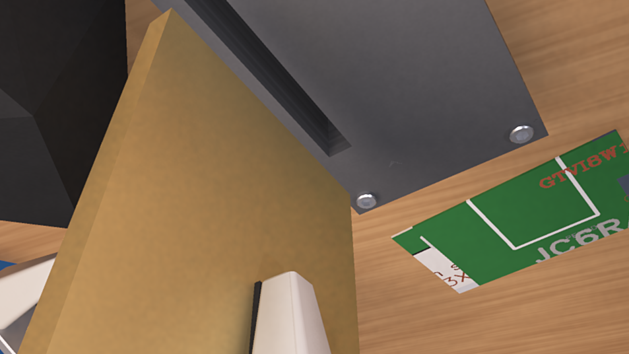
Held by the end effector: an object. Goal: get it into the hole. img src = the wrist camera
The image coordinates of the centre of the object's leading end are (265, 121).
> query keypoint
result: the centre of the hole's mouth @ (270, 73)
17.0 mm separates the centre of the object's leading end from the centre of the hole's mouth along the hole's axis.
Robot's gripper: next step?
It's lined up and straight, so slide it straight in.
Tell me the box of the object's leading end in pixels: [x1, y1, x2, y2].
[150, 6, 349, 202]
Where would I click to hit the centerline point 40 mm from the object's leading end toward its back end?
(248, 293)
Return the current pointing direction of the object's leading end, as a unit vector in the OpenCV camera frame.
[0.00, -0.73, 0.68]
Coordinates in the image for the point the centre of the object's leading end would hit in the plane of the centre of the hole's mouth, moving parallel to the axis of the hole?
(269, 72)
